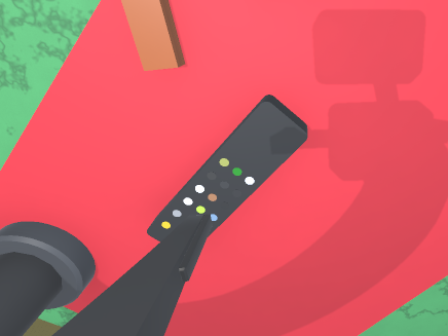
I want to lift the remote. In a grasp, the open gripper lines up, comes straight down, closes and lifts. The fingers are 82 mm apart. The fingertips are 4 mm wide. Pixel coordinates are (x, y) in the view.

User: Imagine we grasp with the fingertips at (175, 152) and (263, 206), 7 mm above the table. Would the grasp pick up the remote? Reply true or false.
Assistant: true
